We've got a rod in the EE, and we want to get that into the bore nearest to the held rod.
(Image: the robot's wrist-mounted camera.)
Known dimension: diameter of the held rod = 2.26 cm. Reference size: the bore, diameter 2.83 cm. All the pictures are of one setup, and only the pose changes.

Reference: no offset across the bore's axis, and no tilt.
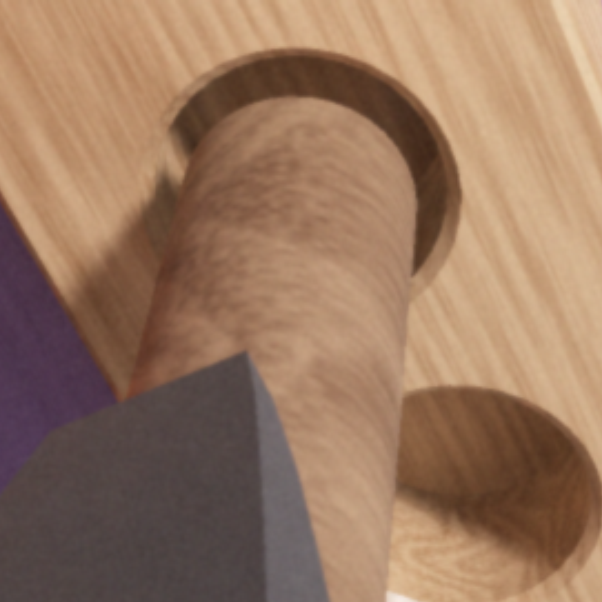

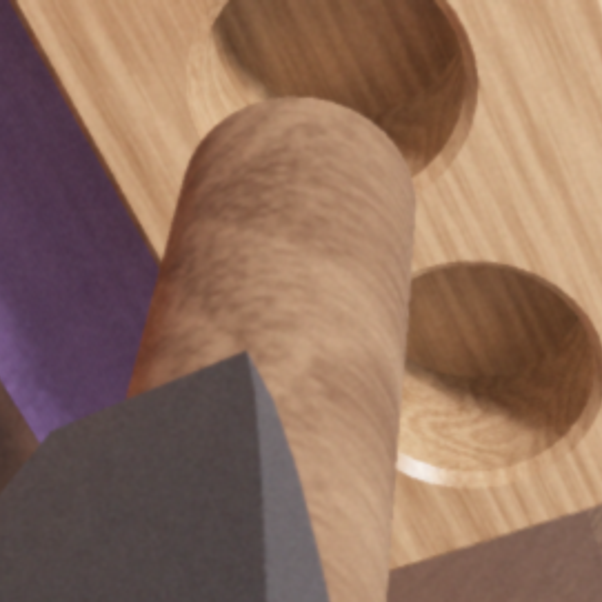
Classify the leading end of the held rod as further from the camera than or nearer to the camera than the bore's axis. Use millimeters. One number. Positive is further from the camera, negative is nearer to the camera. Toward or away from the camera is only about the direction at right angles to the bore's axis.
-1.1
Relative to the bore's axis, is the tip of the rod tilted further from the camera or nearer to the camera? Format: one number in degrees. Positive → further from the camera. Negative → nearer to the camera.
0
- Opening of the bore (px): (331, 88)

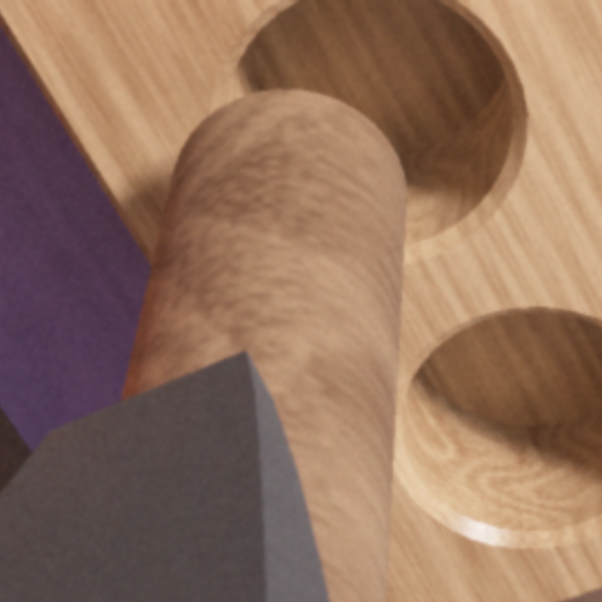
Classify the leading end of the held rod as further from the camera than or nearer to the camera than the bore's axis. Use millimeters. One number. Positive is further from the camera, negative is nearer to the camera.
3.5
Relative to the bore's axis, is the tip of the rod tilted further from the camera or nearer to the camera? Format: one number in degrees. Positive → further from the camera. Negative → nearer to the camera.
-1
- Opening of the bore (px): (368, 128)
